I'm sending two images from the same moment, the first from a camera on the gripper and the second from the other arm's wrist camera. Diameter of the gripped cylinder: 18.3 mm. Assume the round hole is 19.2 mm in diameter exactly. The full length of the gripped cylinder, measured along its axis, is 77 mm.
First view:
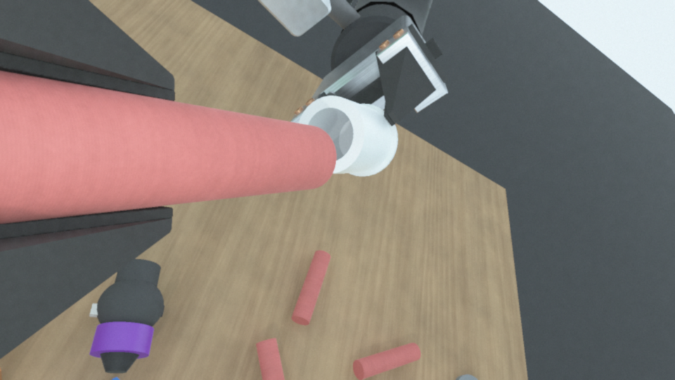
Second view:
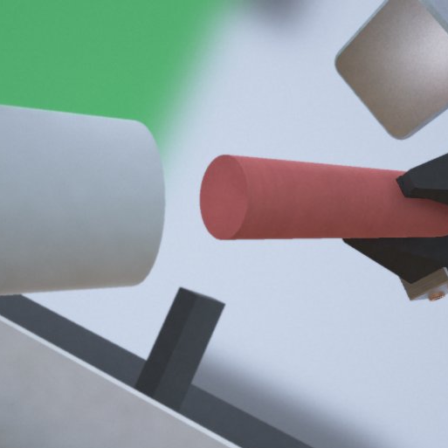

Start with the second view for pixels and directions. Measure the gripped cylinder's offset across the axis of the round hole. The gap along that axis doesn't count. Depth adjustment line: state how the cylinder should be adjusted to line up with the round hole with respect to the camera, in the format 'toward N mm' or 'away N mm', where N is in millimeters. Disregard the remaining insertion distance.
toward 11.3 mm

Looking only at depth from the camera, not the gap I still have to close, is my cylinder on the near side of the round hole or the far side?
It's on the far side.

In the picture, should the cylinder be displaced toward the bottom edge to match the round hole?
Yes
